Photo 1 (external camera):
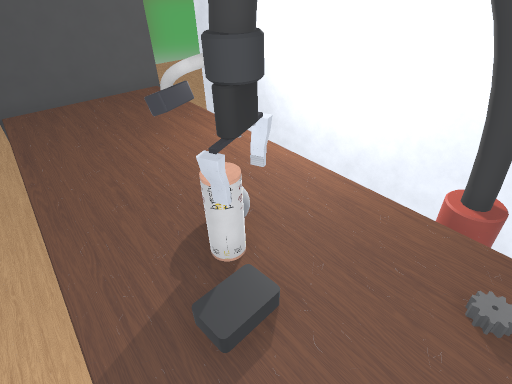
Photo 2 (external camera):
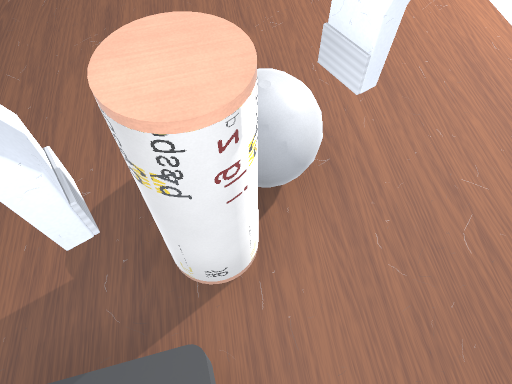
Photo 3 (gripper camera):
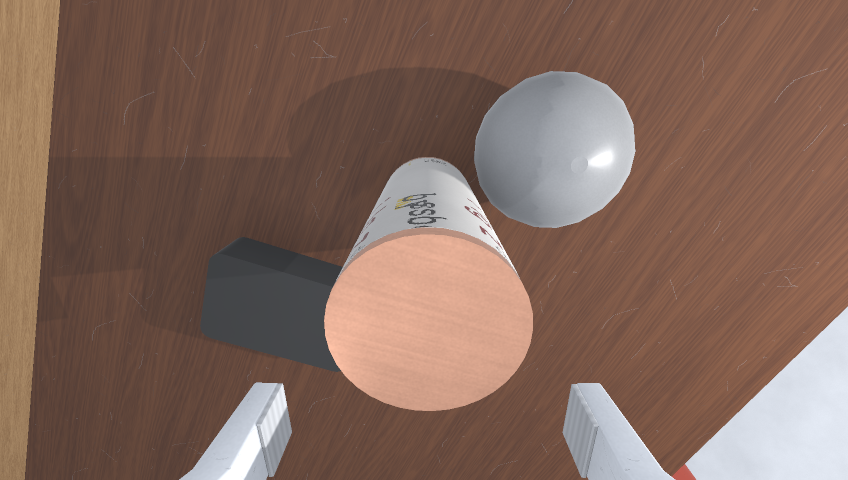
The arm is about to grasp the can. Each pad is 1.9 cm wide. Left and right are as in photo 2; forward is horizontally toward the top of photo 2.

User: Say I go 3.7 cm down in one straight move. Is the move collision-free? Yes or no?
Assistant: Yes
